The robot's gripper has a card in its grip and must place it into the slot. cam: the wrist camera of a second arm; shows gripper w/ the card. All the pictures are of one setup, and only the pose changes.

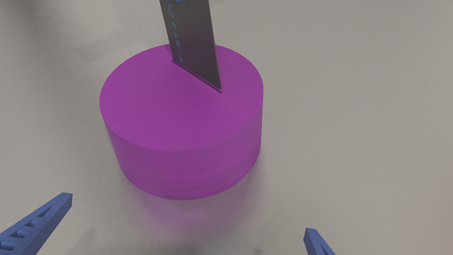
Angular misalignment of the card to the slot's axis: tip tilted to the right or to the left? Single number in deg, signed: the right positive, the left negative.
4

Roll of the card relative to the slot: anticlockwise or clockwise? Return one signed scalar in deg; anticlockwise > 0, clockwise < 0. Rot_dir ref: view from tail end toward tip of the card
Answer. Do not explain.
-3

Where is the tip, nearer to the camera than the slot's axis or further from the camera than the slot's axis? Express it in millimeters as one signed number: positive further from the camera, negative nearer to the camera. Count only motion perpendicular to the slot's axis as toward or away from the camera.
-2.4

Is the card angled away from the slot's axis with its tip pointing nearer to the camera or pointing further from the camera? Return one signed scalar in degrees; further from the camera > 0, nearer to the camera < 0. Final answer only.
-3

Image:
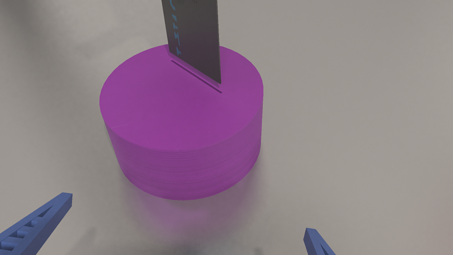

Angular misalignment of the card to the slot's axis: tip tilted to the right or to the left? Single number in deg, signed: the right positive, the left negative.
0

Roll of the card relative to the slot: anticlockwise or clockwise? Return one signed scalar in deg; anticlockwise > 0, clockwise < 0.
0

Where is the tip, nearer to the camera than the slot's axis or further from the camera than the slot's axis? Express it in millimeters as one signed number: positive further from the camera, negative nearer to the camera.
0.0

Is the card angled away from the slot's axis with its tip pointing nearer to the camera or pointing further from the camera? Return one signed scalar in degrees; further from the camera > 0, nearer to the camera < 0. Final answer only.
0

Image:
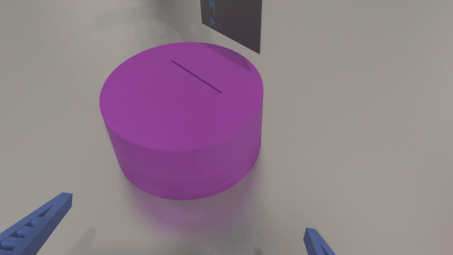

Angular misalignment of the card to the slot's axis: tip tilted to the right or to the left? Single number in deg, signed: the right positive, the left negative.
0

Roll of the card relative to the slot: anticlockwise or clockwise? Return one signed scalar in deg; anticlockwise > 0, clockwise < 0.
0

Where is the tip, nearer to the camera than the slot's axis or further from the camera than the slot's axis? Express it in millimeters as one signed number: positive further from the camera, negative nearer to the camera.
1.5

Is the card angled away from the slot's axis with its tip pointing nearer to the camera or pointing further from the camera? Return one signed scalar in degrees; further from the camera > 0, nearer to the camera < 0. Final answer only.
0

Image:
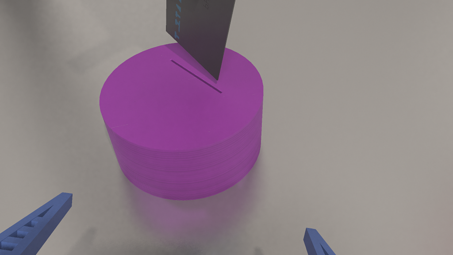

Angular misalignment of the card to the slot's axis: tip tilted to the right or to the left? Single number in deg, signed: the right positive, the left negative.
-8

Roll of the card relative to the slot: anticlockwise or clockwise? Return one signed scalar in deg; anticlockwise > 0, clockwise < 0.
0

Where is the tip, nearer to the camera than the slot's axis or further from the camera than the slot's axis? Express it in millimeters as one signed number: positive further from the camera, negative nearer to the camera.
4.1

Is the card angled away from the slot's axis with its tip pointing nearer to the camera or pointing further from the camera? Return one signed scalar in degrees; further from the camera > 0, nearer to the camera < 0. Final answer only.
17

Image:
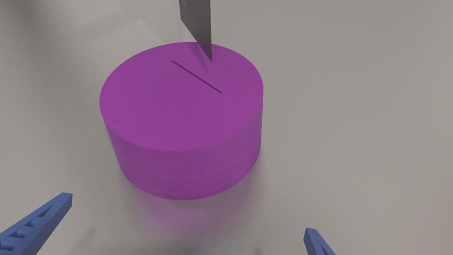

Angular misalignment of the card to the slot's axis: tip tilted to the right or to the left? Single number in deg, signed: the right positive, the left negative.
-1

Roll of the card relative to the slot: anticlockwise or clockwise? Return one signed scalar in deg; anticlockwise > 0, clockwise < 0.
-19

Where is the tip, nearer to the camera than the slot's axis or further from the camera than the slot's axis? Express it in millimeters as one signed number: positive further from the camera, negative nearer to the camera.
14.3

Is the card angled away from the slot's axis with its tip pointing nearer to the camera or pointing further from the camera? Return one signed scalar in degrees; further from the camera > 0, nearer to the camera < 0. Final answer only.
2

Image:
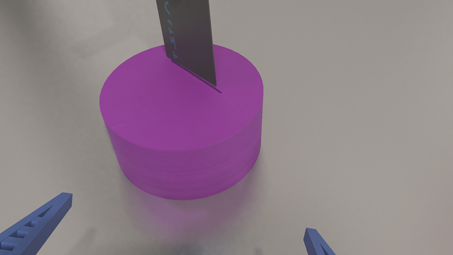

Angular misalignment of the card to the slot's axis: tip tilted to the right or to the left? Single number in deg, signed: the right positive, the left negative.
1

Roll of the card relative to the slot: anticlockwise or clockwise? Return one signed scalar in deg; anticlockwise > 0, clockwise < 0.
0

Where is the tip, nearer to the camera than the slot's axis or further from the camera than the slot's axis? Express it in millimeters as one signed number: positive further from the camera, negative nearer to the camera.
3.9

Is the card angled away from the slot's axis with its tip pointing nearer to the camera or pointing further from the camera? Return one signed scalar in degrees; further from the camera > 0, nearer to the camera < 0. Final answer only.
-1
